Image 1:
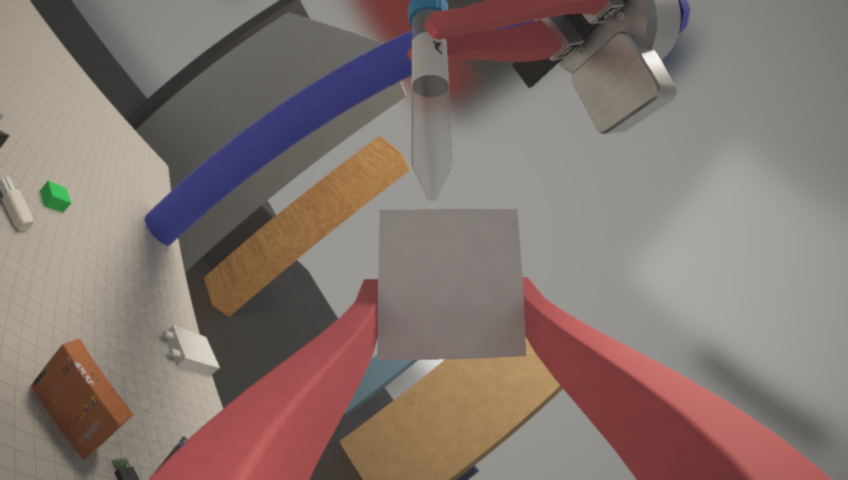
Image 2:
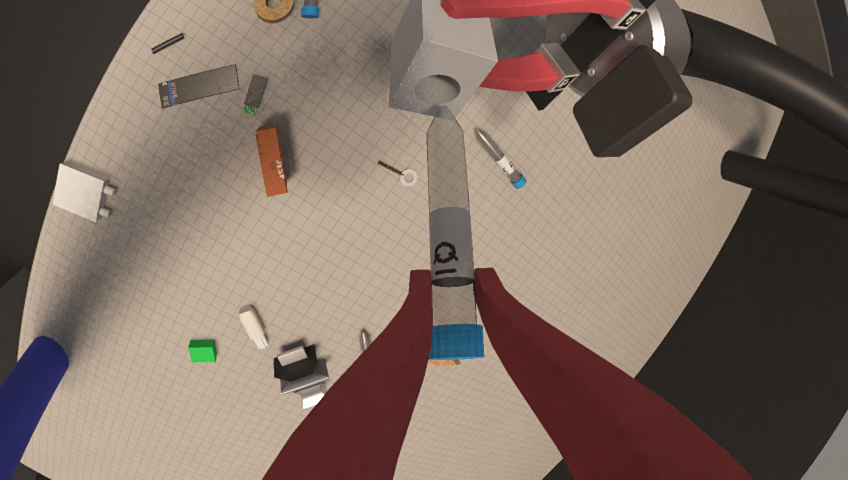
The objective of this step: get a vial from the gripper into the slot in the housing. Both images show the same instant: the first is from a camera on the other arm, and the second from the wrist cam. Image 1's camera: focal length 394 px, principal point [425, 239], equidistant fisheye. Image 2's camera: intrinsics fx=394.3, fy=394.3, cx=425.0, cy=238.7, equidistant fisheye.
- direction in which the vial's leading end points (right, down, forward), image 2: [-0.02, -0.94, 0.34]
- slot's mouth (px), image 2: [437, 90]
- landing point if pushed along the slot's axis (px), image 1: [433, 221]
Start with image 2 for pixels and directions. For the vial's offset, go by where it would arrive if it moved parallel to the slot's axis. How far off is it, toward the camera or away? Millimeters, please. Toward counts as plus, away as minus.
-2 mm
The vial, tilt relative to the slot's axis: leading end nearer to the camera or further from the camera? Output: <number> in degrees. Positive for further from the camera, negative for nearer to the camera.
0
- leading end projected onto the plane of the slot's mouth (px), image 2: [442, 93]
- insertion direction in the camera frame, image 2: [-0.02, -0.94, 0.34]
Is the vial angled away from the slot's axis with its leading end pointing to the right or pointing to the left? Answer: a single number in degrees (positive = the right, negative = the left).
0
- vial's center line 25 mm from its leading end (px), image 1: [431, 124]
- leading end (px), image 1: [432, 198]
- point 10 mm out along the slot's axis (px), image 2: [438, 112]
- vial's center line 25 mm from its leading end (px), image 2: [447, 170]
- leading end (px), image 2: [443, 107]
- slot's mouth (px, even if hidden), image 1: [436, 223]
